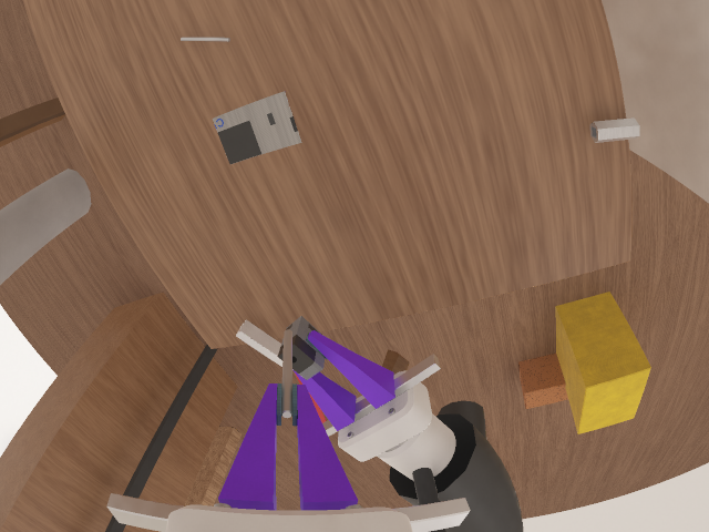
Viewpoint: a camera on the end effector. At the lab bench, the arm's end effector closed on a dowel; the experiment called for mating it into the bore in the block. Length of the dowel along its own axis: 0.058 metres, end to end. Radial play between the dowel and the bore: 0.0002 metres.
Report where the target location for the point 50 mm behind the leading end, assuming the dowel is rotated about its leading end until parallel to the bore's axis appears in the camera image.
x=268, y=401

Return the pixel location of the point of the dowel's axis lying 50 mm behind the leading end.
x=287, y=401

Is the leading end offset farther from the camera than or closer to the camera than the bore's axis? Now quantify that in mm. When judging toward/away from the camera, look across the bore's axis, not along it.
Closer, 21 mm

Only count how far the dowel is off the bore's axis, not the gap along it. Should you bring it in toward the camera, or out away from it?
Out away from it

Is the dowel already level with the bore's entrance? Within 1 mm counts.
No

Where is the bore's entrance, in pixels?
x=292, y=359

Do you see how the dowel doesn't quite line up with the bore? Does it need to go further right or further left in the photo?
It needs to go further right.

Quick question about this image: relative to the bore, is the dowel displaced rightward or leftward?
It's displaced leftward.

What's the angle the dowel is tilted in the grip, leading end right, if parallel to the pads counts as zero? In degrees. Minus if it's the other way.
0

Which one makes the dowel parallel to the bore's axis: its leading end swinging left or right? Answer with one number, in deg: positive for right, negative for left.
8

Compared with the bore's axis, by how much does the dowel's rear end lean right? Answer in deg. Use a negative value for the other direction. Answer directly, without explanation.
8

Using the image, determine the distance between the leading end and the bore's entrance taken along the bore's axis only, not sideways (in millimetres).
5 mm

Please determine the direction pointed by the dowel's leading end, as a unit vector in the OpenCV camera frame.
[-0.14, -0.40, 0.91]

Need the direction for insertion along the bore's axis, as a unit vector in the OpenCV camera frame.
[0.01, -0.40, 0.92]

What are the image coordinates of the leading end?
x=288, y=332

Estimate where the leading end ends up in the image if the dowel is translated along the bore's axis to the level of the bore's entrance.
x=290, y=327

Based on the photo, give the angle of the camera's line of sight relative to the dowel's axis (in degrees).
34°

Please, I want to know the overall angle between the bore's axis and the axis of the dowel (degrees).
9°
